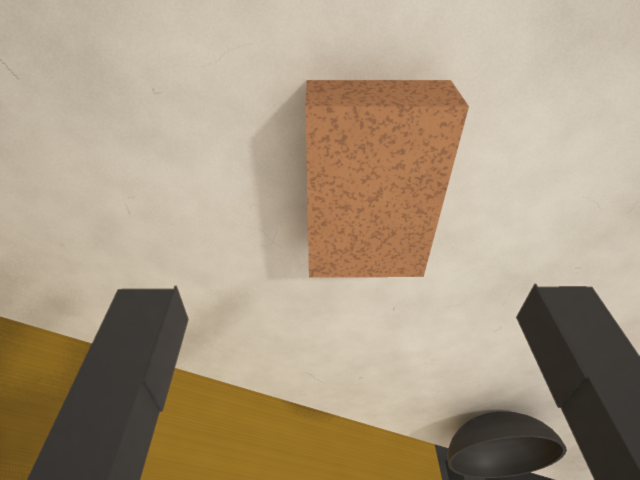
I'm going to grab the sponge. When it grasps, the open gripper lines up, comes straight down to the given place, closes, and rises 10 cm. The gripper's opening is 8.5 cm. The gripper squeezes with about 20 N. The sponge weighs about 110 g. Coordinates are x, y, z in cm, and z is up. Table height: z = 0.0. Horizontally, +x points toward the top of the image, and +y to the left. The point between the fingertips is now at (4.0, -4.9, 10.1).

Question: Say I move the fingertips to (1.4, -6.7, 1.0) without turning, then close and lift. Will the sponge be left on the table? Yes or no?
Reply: No
